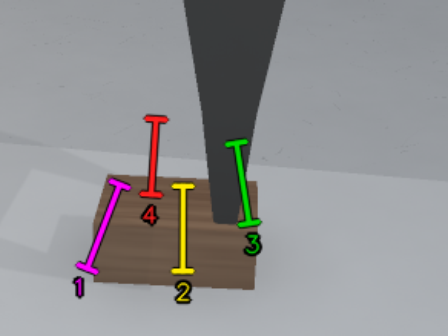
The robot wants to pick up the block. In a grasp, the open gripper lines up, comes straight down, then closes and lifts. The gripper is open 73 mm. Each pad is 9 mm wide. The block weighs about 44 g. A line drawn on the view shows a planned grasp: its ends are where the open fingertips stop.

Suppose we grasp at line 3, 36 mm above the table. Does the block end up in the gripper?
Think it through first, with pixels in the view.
Open fingertips: (236, 143) and (249, 223)
Way in: clear.
Between the pads: nothing. They close 10 mm short of it.
Answer: No
